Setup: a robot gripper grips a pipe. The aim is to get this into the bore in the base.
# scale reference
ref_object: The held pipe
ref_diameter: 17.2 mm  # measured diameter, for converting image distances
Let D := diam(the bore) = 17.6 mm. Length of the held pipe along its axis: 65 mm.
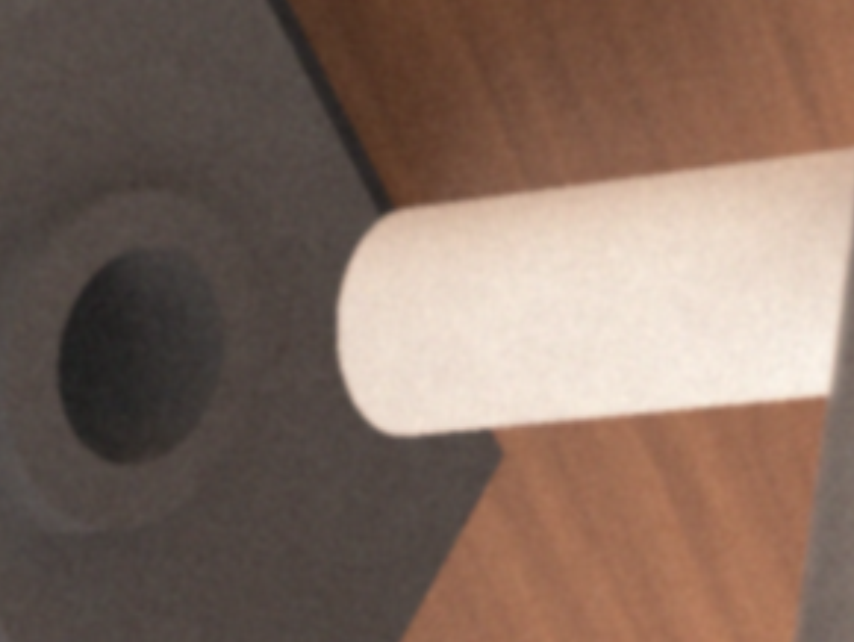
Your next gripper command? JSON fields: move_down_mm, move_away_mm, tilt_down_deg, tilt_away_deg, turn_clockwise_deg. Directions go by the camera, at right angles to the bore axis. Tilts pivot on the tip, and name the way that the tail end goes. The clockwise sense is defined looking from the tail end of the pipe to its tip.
{"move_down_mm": 0.1, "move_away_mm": -0.1, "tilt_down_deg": 0, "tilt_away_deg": 0, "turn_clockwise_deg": 0}
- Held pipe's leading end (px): [411, 319]
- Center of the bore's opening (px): [146, 352]
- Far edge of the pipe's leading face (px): [475, 311]
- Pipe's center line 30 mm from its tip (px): [753, 279]
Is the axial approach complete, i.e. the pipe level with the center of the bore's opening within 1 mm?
No
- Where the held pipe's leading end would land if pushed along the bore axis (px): [146, 351]
